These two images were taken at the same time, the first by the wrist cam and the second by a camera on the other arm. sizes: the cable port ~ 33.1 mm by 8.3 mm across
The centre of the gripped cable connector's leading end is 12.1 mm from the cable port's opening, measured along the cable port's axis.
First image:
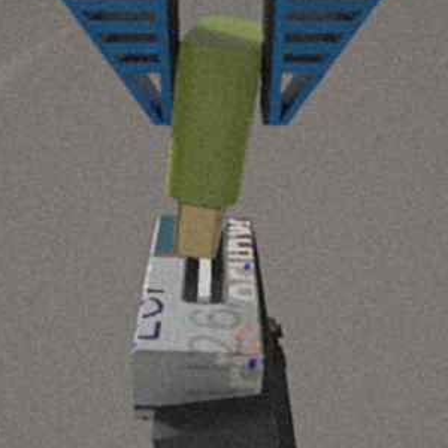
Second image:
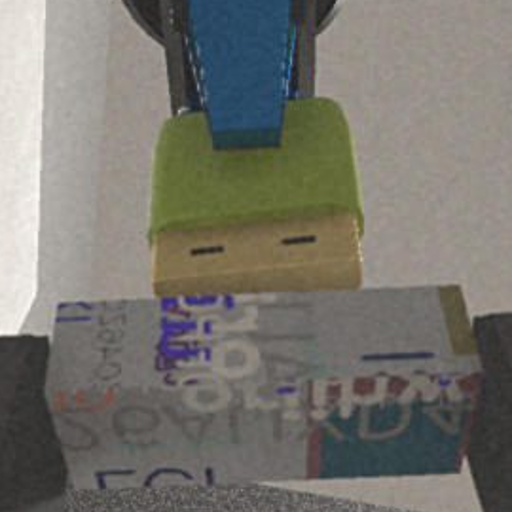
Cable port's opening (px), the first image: (205, 260)
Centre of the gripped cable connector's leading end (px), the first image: (204, 220)
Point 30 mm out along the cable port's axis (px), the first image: (210, 124)
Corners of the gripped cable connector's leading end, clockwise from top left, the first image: (196, 187), (231, 192), (214, 261), (171, 254)
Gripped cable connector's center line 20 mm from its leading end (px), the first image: (216, 121)
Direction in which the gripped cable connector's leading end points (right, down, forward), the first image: [-0.13, 0.85, 0.51]
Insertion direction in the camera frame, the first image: [-0.04, 0.85, 0.53]
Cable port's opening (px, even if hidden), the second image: (293, 340)
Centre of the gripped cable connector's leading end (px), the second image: (256, 285)
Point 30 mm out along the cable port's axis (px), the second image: (281, 205)
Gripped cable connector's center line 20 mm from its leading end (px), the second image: (253, 193)
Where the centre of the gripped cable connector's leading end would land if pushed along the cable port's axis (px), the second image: (259, 344)
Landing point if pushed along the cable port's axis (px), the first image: (202, 272)
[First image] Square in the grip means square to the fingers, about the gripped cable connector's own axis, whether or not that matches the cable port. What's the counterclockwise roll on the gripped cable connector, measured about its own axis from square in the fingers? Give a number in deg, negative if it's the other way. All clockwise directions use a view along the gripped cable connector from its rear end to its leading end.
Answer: -6
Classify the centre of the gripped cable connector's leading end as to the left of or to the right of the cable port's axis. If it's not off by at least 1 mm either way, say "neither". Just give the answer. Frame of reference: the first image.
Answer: neither
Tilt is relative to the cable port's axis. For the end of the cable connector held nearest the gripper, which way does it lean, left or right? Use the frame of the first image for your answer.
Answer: right
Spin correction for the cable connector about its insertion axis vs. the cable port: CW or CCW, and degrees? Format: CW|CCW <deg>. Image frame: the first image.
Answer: CCW 6
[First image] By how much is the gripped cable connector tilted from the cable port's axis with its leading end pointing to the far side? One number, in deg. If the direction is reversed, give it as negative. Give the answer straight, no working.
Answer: -1
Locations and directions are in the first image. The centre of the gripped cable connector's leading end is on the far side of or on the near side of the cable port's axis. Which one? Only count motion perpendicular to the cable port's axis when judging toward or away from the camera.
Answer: Near side
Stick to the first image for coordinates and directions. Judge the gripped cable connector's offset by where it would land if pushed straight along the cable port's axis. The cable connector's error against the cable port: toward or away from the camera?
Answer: Toward
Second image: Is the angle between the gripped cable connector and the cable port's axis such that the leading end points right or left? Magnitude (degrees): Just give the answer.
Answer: Left, 1°
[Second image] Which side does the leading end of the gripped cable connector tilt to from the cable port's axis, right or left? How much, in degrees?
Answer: Left, 1°
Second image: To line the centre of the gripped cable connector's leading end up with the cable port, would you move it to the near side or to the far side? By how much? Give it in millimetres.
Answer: 0 mm
